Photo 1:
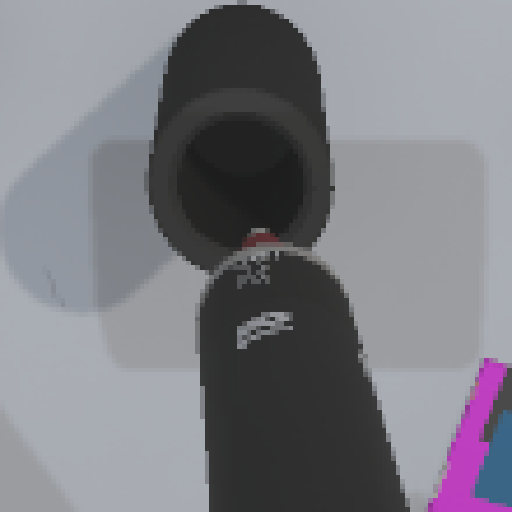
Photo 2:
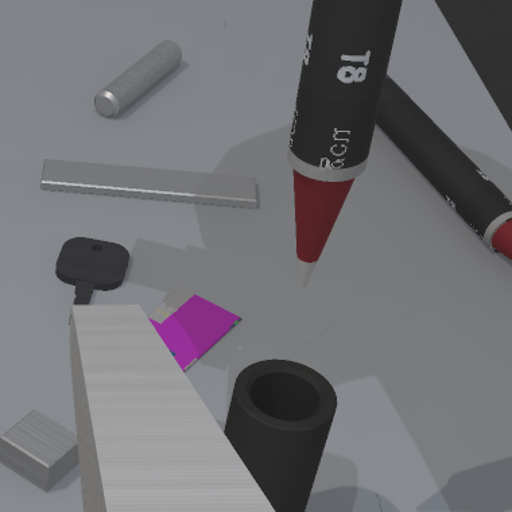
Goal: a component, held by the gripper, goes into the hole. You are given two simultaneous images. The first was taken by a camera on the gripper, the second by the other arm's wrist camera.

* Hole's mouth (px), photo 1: (240, 187)
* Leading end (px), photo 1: (258, 233)
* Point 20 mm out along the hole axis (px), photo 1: (240, 227)
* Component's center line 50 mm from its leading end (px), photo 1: (283, 370)
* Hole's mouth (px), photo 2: (285, 392)
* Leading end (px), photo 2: (302, 285)
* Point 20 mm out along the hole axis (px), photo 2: (301, 333)
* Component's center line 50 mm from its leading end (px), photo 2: (339, 94)
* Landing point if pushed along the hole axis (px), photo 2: (272, 400)
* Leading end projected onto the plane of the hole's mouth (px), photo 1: (257, 157)

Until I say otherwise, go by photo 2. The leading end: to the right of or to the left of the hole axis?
Left

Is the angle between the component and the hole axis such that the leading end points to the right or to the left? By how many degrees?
Right, 3°

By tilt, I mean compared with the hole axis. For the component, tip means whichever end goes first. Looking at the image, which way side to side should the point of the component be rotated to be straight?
Left

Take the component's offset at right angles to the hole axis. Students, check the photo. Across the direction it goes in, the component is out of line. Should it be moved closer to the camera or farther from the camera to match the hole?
Farther

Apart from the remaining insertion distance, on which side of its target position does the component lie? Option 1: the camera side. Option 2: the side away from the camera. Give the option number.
1
